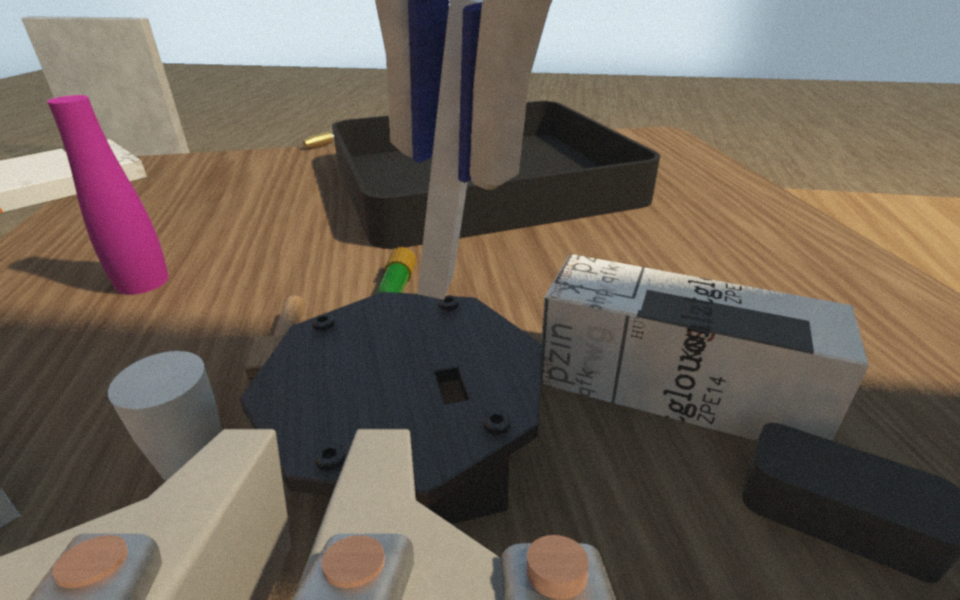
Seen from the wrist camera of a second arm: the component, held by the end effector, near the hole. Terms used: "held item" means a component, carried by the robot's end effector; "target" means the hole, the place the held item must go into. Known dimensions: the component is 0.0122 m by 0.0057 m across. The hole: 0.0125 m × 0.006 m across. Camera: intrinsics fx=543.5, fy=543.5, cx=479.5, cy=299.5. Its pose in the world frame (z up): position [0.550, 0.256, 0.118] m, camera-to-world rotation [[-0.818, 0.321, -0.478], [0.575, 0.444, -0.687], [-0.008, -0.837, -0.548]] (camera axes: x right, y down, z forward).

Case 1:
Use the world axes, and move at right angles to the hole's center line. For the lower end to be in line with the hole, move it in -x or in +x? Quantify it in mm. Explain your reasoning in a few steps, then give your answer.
Move right ≈ 2.1 mm, along [-0.87, 0.50, 0.00]
Move away from the camera ≈ -0.3 mm, along [-0.50, -0.87, 0.00]
x: 2.1 × -0.87 + -0.3 × -0.5 = -1.7 mm
Answer: 1.7 mm -x
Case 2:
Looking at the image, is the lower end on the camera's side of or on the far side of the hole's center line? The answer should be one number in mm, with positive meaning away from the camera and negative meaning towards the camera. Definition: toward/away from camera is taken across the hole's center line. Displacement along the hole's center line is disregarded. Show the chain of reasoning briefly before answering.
Lower end at (436, 282), hole at (451, 384)
Gap along the axis ≈ 29.5 mm
Pushed straight in, it lands at (442, 384)
Its miss has a component of 0.9 px away from the camera
Scale that way ≈ 2.73 px/mm
Offset = 0.9 / 2.73 = 0.3 mm
Answer: 0.3
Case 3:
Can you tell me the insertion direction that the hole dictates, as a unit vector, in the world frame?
[0.00, 0.00, -1.00]
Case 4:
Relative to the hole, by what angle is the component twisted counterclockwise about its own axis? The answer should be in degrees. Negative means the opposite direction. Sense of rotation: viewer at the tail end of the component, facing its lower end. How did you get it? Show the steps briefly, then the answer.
Across its lower end, its midline runs from (423, 279) to (449, 285)
Matched to the hole, that would run from (423, 282) to (449, 282)
So it's rolled about 23° clockwise
Answer: -23
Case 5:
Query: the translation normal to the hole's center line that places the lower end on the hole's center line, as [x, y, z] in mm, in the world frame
[-1.7, 1.3, 0.0]
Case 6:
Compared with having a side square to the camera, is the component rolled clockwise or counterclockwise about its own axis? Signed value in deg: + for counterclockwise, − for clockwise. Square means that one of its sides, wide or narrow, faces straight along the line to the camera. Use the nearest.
-7
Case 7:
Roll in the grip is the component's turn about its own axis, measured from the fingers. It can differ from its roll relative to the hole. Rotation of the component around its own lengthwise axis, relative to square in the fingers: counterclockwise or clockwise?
counterclockwise
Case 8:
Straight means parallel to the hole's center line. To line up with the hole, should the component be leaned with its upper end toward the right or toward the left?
Its upper end should be leaned toward the left.
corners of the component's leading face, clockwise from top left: (429, 266), (453, 271), (444, 299), (417, 294)
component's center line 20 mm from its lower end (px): (447, 197)
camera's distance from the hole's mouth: 13.6 cm
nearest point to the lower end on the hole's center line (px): (446, 282)
